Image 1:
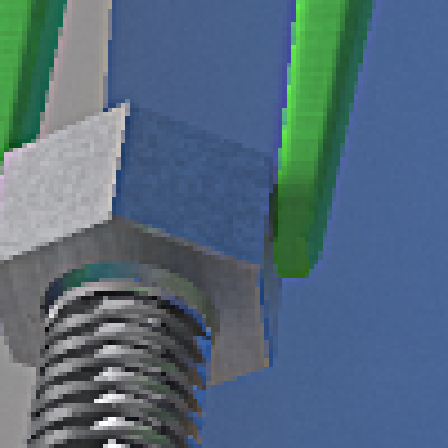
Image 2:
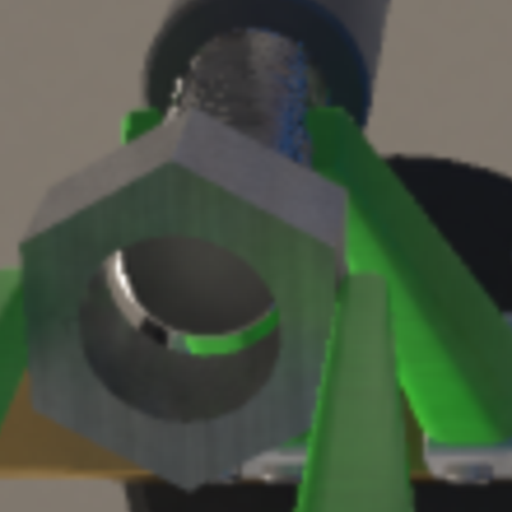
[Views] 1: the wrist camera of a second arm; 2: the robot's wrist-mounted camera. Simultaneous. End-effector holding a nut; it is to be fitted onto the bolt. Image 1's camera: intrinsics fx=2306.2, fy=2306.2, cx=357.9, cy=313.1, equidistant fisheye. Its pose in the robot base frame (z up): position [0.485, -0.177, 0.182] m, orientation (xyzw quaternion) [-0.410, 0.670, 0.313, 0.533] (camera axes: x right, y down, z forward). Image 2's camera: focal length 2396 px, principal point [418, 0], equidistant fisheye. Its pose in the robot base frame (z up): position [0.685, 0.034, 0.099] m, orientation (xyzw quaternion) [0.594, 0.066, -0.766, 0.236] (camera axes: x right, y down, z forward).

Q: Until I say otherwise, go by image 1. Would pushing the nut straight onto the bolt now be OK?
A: Yes. It's lined up and straight, so slide it straight on.

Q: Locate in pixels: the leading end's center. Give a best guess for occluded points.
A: [130, 317]

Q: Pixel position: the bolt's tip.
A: [129, 327]

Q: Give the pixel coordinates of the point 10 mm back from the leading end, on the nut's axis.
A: [146, 208]

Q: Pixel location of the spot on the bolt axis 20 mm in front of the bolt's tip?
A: [162, 113]

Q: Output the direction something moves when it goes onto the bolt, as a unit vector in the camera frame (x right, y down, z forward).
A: [-0.06, 0.80, -0.60]

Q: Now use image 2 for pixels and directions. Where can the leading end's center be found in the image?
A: [200, 267]

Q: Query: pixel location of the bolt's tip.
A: [202, 260]

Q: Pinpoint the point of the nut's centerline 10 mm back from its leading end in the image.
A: [180, 329]

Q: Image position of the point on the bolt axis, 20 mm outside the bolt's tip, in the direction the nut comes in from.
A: [159, 393]

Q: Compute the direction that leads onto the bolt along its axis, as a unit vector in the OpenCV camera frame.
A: [0.04, -0.28, 0.96]

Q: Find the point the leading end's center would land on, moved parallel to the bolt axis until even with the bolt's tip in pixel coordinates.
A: [201, 263]

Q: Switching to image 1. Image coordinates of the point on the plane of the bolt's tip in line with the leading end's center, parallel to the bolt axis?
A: [129, 325]

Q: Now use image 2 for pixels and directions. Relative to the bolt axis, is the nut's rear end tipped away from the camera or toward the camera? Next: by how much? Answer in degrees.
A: 0°
